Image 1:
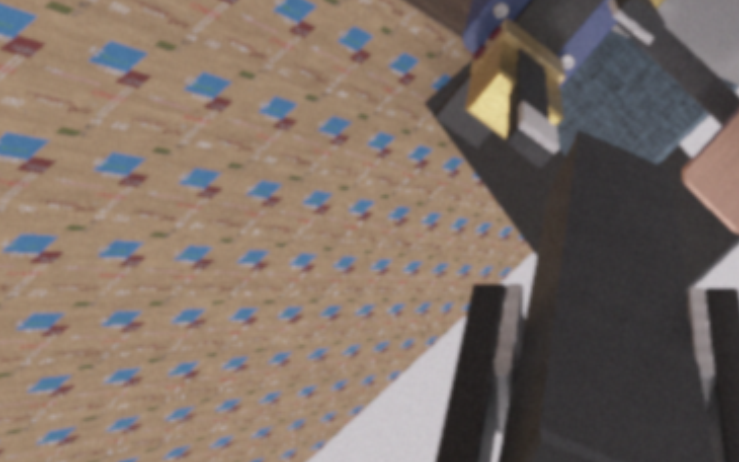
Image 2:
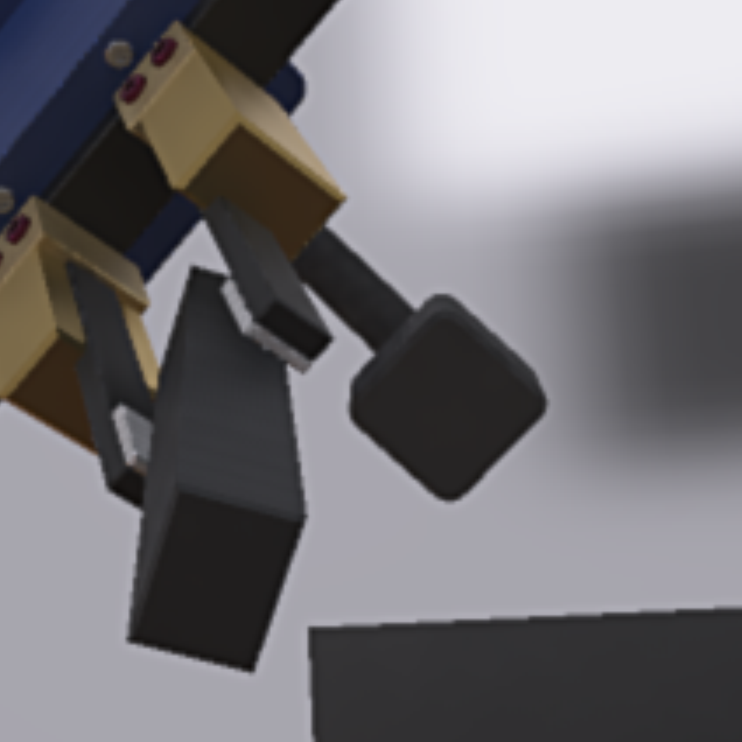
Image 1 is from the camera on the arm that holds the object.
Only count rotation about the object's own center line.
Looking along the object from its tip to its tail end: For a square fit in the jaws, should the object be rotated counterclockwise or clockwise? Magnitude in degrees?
23 degrees clockwise

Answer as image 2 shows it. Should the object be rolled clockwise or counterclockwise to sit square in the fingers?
clockwise

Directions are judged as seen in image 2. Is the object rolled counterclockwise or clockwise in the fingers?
counterclockwise

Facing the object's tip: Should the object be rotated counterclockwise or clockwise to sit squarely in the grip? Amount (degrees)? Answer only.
23 degrees clockwise
